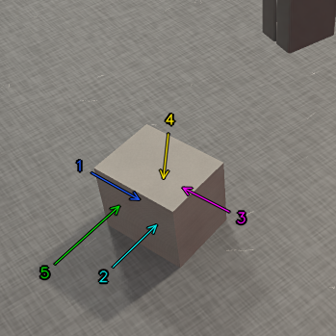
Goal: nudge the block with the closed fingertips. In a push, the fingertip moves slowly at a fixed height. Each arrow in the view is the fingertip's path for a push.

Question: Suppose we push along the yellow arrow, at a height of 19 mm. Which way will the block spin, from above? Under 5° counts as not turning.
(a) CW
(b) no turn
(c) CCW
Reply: c
